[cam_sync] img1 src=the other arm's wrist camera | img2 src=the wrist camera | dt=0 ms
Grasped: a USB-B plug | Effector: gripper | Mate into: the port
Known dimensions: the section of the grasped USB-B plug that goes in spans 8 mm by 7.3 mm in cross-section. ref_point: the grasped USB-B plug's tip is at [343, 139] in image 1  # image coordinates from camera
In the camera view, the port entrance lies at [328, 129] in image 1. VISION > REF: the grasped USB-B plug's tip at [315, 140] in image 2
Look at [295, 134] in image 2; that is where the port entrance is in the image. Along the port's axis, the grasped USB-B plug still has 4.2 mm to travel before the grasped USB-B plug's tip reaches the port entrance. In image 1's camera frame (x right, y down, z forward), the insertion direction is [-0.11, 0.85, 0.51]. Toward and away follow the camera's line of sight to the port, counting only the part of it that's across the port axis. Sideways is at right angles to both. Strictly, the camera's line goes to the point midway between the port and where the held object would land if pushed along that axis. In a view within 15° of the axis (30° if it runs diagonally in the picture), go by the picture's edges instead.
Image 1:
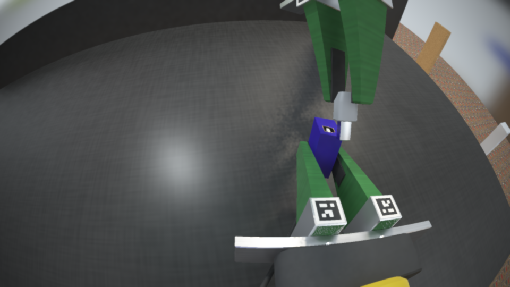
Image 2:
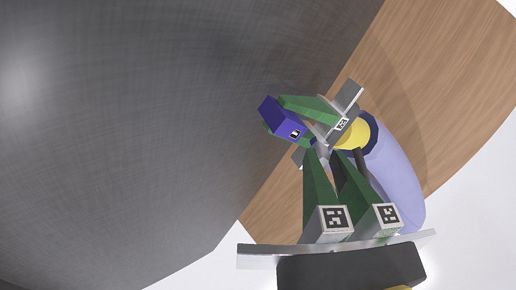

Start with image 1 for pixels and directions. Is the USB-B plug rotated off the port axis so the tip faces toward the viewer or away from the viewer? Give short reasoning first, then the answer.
If it were straight, the USB-B plug would be seen about 66° from end-on
It's seen about 82° from end-on
Its back end leans 82 - 66 = 16° away from the viewer, so its tip points toward the viewer
=> toward
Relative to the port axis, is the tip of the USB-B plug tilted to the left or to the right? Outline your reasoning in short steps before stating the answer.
Tip at [343, 139]
20 mm back along its center line: [345, 108]
If it were straight, that would be at [352, 110]
The difference has a component of 7.4 px to the left
At about 1.6 px/mm, that's 7.4 / 1.6 = 4.6 mm
Its back end leans asin(4.6 / 20) = 13° that way, so its tip points to the right
=> right
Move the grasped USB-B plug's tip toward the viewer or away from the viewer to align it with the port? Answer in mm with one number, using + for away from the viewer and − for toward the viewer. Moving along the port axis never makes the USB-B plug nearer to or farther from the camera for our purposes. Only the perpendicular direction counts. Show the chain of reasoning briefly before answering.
Image 1: tip at [343, 139], port at [328, 129]
Image 2: tip at [315, 140], port at [295, 134]
Let g be the gap along the axis, d the offset away from image 1's camera, and s the offset to the right in image 1
s ≈ 11.7 mm
In image 1 it looks -3.4 mm out along the axis: 0.92 g + 0.39 d - 0.02 s = -3.4
In image 2 it looks 15.2 mm out along the axis: 0.77 g - 0.64 d + 0.02 s = 15.2
Solving: g = 4.3 mm, d = -18.2 mm
=> 18.2
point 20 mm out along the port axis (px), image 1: [335, 103]
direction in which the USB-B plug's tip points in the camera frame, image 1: [-0.02, 0.98, 0.19]
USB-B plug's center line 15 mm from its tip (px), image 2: [318, 150]
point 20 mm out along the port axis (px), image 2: [306, 149]
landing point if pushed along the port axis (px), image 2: [312, 137]
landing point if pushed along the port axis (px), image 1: [341, 145]
